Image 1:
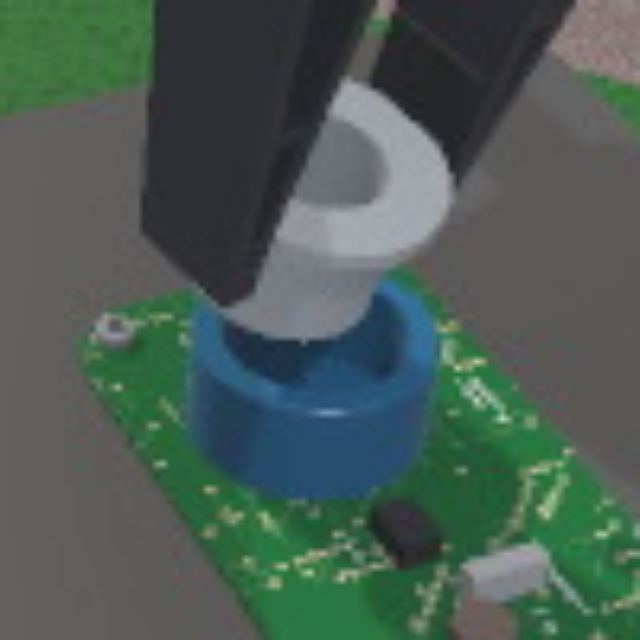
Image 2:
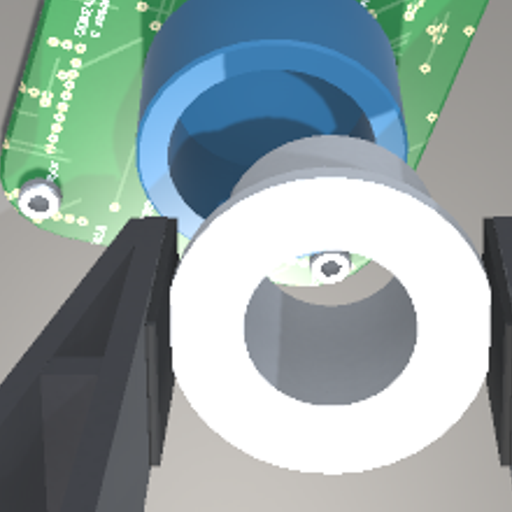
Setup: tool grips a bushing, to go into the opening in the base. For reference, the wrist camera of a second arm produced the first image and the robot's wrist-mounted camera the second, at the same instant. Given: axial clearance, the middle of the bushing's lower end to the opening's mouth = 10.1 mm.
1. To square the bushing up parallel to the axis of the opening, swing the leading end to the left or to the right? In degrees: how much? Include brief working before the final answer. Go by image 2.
Leading end at (330,235)
10 mm back along its center line: (330,290)
If it were straight, that would be at (336,310)
The difference has a component of 4.8 px to the left
At about 11.18 px/mm, that's 4.8 / 11.18 = 0.4 mm
Its rear end leans asin(0.4 / 10) = 2° that way, so its leading end points to the right
Final answer: 2° left

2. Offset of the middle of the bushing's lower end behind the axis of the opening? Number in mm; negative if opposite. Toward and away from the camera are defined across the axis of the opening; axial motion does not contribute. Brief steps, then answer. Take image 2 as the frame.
Image 2: leading end at (330,235), opening at (272,156)
Image 1: leading end at (277,269), opening at (315,330)
Let g be the gap along the axis, d the offset away from image 2's camera, and s the offset to the right in image 2
s ≈ 5.3 mm
In image 2 it looks 7.6 mm out along the axis: 0.61 g + 0.79 d - 0.02 s = 7.6
In image 1 it looks -4.8 mm across the axis (right is positive): -0.79 d - 0.61 s = -4.8
Solving: g = 10.1 mm, d = 2.0 mm
Final answer: 2.0

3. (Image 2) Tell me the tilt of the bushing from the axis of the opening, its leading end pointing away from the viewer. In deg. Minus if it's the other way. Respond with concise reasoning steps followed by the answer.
Leading end at (330,235)
10 mm back along its center line: (330,290)
If it were straight, that would be at (336,310)
The difference has a component of 18.3 px toward the viewer
At about 8.58 px/mm, that's 18.3 / 8.58 = 2.1 mm
Its rear end leans asin(2.1 / 10) = 12° that way, so its leading end points away from the viewer
Final answer: 12

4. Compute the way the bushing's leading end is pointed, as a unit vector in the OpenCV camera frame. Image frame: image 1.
[-0.21, 0.68, 0.70]

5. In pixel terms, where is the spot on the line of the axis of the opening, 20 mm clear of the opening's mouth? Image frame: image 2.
(276,296)

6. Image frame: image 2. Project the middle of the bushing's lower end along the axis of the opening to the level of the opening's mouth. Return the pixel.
(325,169)

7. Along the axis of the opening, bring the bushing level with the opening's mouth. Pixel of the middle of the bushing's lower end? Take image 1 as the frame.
(270,342)

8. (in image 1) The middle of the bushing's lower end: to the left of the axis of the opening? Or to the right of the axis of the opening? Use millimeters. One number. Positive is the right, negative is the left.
-4.8

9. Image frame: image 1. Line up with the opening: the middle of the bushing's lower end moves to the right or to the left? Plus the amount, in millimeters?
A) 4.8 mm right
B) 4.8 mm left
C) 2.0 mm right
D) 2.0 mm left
A
